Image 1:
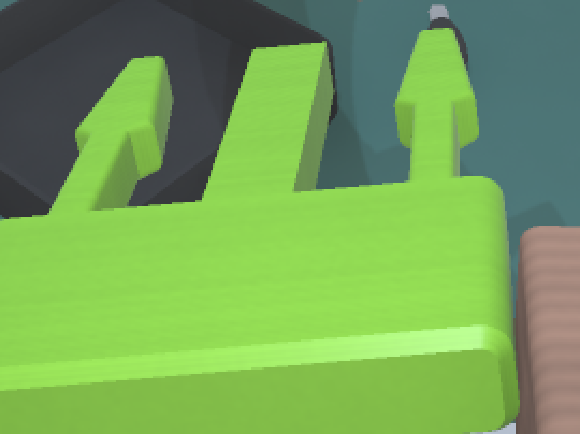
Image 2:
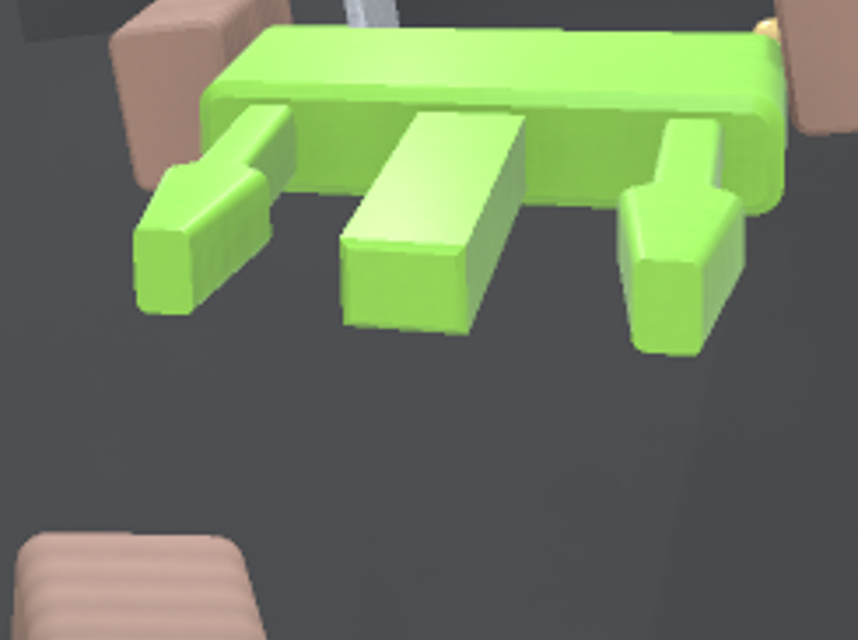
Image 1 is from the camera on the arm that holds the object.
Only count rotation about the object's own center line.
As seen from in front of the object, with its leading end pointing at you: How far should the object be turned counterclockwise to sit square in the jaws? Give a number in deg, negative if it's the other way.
8
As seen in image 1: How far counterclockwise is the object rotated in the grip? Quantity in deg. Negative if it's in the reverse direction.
8
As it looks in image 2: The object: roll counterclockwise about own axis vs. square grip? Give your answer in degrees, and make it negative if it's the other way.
-8
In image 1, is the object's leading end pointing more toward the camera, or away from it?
away
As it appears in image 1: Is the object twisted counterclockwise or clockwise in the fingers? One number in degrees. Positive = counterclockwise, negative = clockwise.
8
